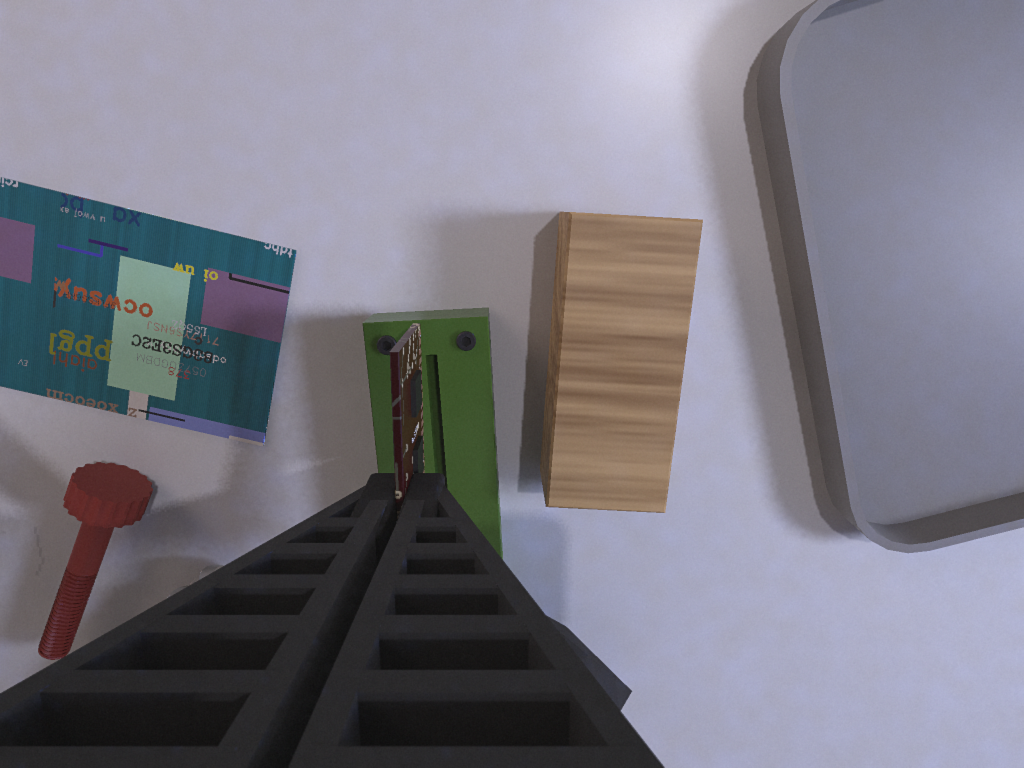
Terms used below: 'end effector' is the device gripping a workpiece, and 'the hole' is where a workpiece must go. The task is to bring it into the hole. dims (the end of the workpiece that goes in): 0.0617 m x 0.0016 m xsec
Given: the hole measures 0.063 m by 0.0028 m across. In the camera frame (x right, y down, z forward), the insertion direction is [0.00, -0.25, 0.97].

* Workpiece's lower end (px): [420, 458]
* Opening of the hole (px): [441, 476]
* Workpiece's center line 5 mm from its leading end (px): [418, 466]
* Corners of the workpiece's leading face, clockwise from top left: [413, 327], [420, 327], [427, 577], [421, 577]
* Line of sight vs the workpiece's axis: 21°
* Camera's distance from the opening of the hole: 17.0 cm
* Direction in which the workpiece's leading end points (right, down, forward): [0.00, -0.24, 0.97]
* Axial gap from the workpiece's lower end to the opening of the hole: 14.9 mm
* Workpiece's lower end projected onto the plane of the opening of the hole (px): [427, 436]
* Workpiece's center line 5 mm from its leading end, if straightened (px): [418, 466]

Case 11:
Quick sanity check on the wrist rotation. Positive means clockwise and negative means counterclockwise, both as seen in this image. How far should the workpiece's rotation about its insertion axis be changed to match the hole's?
-3°

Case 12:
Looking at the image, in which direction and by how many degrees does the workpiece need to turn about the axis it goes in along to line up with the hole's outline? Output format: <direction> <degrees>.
counterclockwise 3

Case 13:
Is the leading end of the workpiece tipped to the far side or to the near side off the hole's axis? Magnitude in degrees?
Far side, 1°

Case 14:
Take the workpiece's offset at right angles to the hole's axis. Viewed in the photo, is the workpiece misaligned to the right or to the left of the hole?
Left

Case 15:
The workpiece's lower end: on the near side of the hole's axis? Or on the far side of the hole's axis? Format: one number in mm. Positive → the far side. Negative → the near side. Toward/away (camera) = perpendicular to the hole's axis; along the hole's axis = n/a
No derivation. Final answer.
-9.4

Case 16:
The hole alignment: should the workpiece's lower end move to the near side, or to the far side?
Far side
